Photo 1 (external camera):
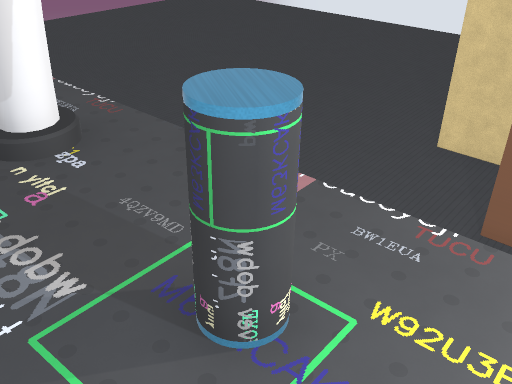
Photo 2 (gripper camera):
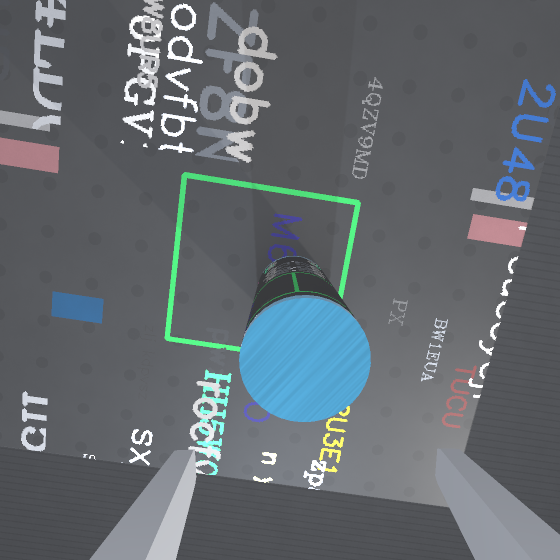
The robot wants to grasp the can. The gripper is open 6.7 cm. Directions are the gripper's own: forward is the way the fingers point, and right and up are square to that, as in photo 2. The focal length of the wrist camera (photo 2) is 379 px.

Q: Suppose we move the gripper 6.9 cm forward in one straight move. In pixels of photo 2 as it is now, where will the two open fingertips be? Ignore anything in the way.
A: (228, 363) and (374, 363)

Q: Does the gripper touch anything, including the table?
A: No.

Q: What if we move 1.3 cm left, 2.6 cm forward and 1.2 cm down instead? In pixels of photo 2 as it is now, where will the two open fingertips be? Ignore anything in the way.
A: (175, 445) and (365, 444)
